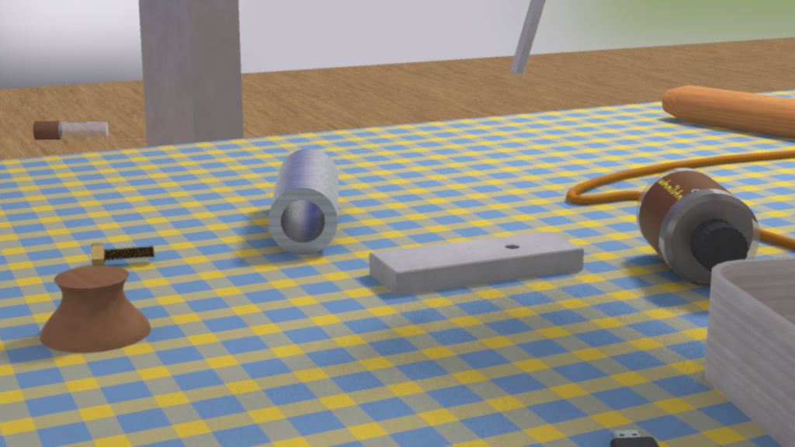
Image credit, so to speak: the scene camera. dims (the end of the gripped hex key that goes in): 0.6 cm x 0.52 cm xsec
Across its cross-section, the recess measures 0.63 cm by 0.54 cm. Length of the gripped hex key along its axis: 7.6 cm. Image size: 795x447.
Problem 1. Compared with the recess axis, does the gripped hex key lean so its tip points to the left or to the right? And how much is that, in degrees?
left, 15°
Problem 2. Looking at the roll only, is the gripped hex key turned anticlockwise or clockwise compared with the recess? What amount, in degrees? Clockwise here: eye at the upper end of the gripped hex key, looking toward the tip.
Can't tell exactly from this view: somewhere between 19° clockwise and 12° anticlockwise. I'd look again from closer, or from another side.
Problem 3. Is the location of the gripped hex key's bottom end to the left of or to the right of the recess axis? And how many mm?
0.0 mm
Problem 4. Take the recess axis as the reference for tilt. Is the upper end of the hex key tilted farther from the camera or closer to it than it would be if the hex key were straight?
farther
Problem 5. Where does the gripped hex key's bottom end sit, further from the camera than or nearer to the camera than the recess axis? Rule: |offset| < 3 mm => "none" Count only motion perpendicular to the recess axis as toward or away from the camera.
none
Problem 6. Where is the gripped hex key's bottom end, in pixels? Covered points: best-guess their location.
[516, 73]
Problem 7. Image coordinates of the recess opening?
[512, 246]
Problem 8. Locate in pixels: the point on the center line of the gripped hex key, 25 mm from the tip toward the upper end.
[535, 11]
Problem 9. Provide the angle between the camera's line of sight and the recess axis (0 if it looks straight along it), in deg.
73°
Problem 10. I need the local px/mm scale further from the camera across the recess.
0.7
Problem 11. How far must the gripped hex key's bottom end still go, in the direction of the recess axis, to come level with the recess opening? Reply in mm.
70.7 mm
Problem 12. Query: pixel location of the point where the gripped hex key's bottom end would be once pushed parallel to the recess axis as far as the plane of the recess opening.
[512, 246]
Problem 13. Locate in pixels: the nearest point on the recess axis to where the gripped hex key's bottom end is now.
[516, 73]
